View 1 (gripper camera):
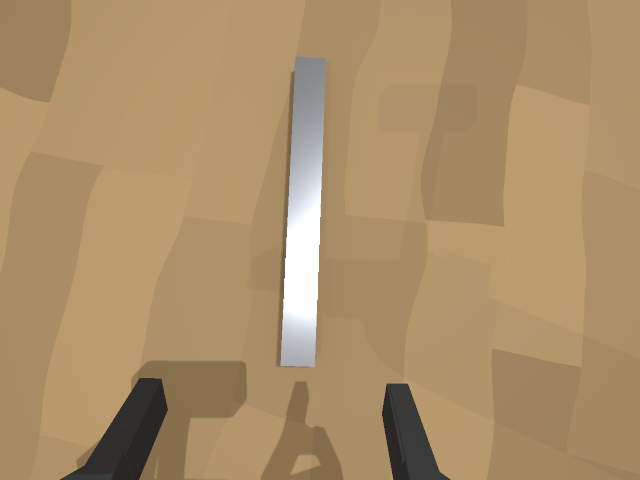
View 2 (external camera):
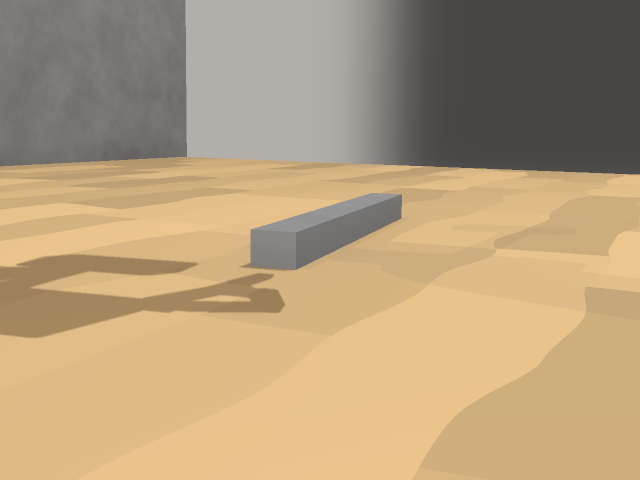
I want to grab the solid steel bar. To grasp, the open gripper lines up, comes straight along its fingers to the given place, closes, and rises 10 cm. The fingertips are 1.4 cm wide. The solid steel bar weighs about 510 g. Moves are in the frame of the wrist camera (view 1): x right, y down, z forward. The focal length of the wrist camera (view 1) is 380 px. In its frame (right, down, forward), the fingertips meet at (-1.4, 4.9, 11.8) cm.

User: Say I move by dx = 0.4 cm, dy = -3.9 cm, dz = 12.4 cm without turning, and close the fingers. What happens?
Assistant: It's held firmly, and lifts cleanly.

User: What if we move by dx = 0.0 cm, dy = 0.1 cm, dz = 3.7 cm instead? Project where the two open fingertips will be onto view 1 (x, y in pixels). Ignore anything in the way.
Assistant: (202, 359) and (368, 363)

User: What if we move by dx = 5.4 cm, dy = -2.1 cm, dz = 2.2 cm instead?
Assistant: (336, 312) and (520, 317)

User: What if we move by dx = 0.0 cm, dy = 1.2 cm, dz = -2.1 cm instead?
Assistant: (131, 475) and (397, 479)

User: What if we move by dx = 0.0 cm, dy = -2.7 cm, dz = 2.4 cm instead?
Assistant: (191, 295) and (373, 300)

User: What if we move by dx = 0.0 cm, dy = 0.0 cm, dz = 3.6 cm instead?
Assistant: (201, 358) and (369, 362)

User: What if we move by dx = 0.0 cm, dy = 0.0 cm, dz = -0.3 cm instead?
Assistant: (161, 397) and (385, 402)
